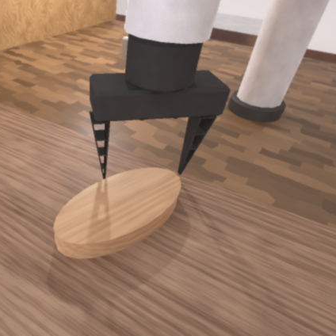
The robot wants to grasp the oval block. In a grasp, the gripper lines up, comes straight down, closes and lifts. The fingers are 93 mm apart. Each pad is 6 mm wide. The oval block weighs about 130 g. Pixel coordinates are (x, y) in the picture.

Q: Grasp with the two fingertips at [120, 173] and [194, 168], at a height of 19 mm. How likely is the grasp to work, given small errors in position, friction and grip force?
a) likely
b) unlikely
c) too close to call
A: b
